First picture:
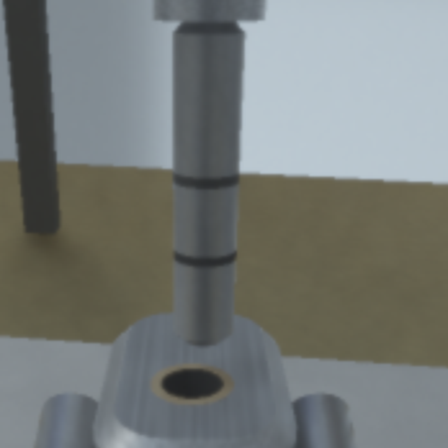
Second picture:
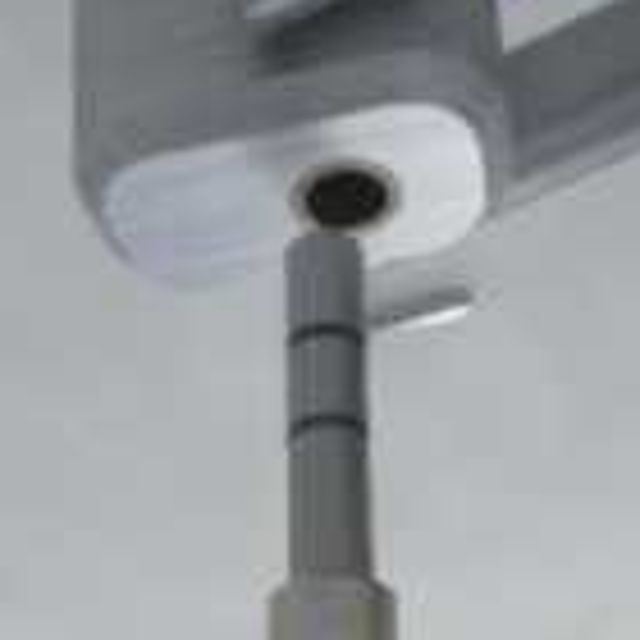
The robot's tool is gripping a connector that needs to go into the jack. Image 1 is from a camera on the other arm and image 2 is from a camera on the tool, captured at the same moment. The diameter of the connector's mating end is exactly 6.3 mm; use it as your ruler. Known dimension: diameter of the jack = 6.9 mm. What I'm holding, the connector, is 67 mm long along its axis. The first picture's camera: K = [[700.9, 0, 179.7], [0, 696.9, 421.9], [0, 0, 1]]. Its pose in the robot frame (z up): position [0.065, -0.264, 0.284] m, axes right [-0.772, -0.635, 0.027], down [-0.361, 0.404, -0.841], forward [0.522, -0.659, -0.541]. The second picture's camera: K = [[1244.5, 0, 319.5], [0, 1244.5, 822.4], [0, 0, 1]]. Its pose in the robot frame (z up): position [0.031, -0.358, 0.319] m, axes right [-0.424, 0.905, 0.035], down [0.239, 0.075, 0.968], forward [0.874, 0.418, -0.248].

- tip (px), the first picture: [203, 337]
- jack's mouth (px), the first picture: [192, 383]
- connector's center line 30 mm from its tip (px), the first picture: [209, 20]
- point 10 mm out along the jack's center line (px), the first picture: [192, 298]
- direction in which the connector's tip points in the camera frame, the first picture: [0.00, 0.85, 0.52]
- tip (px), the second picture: [324, 246]
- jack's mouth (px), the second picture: [346, 200]
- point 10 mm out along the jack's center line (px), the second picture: [352, 310]
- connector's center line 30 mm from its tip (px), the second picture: [332, 602]
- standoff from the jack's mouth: 4.7 mm
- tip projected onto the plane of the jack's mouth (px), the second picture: [321, 194]
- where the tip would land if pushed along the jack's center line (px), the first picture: [202, 375]

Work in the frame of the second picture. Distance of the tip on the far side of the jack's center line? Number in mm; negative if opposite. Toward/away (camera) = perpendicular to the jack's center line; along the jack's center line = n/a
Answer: -0.9

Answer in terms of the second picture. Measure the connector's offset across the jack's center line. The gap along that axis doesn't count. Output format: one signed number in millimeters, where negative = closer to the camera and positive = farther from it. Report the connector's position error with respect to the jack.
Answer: -0.9

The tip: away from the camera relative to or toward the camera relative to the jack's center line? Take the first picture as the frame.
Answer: away

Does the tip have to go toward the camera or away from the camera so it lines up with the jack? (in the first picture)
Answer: toward
